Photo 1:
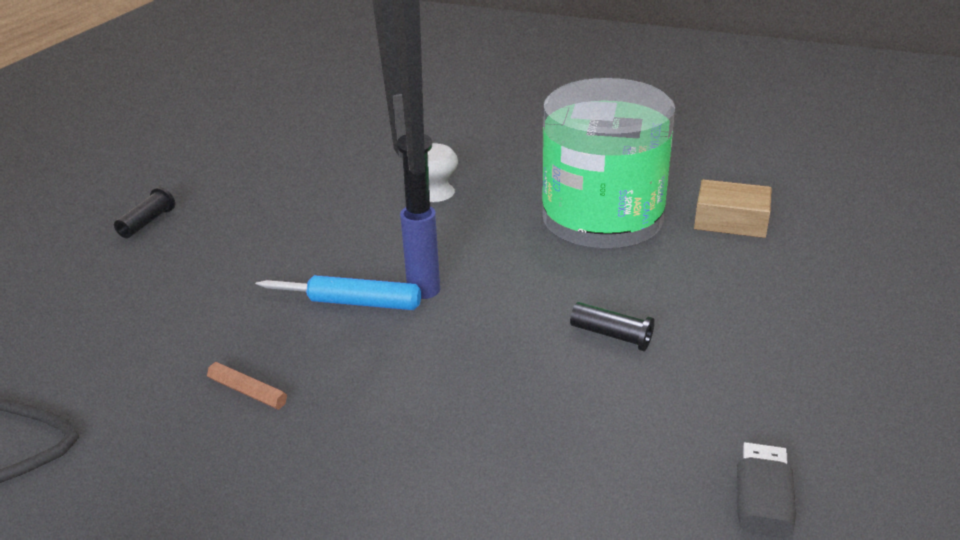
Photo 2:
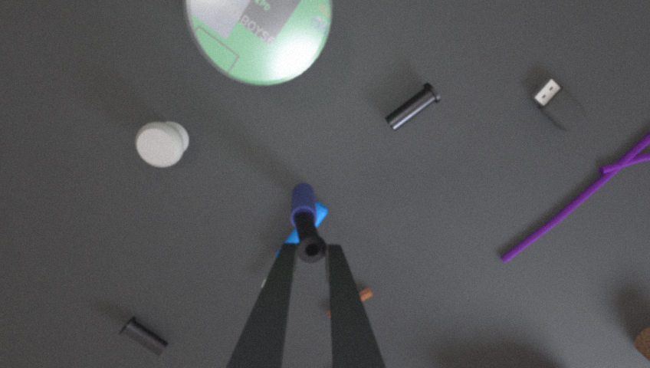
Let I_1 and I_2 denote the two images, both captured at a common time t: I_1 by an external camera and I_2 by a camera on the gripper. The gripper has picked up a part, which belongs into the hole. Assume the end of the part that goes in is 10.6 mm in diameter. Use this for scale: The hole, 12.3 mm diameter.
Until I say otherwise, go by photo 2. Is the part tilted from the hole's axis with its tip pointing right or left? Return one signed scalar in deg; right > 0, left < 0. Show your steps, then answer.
Tip at x=303, y=220
30 mm back along its center line: x=311, y=247
If it were straight, that would be at x=304, y=246
The difference has a component of 7.1 px right
At about 2.1 px/mm, that's 7.1 / 2.1 = 3.4 mm
Its tail end leans asin(3.4 / 30) = 7° that way, so its tip points left
Answer: -7
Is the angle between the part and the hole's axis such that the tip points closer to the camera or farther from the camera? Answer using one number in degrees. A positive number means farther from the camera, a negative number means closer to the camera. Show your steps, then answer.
If it were straight, the part would be seen about 25° from end-on
It's seen about 27° from end-on
Its tail end leans 27 - 25 = 2° farther from the camera, so its tip points closer to the camera
Answer: -2
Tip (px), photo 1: x=418, y=206
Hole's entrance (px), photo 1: x=417, y=213
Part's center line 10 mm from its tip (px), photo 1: x=417, y=187
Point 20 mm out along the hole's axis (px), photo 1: x=414, y=171
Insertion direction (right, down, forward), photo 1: [0.03, 0.82, 0.57]
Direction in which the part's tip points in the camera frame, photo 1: [0.00, 0.76, 0.65]
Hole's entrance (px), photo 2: x=303, y=218
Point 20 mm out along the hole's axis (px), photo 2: x=304, y=234
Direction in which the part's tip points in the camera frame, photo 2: [-0.17, -0.32, 0.93]
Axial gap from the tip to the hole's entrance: 3.1 mm
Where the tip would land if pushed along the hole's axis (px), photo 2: x=303, y=217
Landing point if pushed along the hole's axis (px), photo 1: x=418, y=212
